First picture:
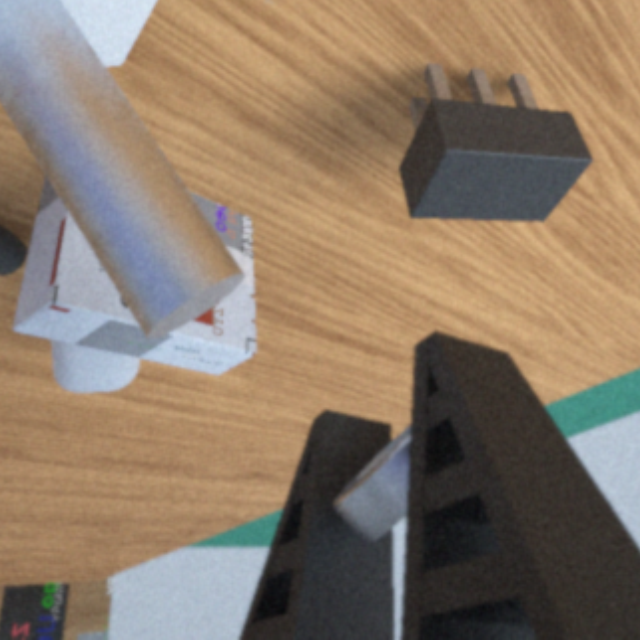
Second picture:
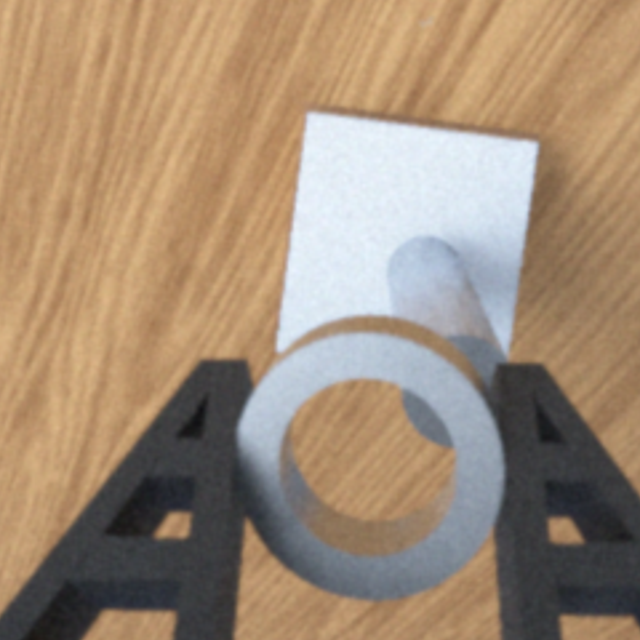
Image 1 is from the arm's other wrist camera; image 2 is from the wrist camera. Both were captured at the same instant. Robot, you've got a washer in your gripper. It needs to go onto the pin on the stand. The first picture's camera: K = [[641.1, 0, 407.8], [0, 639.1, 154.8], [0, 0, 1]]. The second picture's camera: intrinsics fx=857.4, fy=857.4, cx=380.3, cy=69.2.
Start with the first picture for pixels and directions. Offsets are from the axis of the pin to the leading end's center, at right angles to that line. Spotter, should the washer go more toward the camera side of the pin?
No
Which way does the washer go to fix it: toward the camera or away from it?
Away from the camera, 6.1 mm.
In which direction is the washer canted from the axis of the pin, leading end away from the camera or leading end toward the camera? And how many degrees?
away, 5.6°
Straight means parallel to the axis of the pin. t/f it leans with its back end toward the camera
true
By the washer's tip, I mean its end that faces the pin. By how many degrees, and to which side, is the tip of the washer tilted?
4.0° to the left
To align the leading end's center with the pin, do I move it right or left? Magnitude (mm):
left, 12.9 mm
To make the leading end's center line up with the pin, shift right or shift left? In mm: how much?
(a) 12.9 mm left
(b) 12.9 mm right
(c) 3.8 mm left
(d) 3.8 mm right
a
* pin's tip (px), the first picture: (198, 306)
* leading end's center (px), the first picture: (404, 433)
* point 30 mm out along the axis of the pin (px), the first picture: (319, 492)
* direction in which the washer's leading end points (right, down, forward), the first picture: [-0.66, -0.71, 0.25]
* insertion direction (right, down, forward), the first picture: [-0.59, -0.78, 0.18]
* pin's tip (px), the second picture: (458, 391)
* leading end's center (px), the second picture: (373, 437)
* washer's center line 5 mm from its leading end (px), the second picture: (368, 462)
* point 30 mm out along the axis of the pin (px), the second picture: (495, 517)
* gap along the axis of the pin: 30.3 mm
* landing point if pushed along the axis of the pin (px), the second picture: (369, 331)
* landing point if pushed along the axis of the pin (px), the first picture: (274, 245)
